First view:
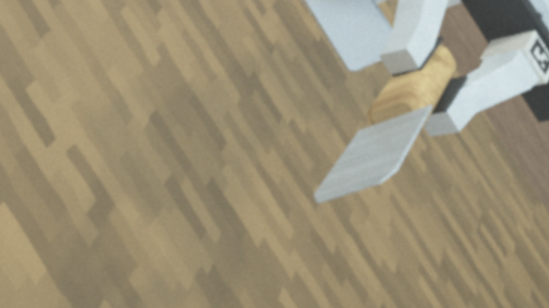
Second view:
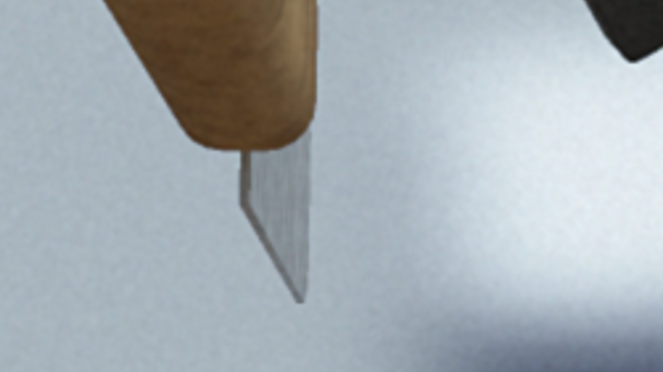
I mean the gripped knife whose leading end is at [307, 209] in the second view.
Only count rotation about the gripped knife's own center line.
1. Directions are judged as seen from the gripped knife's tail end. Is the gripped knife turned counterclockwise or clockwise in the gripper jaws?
clockwise
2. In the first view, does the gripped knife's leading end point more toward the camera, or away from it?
toward
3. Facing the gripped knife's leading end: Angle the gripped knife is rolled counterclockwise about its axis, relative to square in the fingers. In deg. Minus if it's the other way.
+3
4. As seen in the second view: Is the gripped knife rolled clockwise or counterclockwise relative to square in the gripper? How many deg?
clockwise, 3 degrees
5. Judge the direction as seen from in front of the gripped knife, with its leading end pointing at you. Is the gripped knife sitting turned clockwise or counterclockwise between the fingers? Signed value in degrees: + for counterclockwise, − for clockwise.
+3
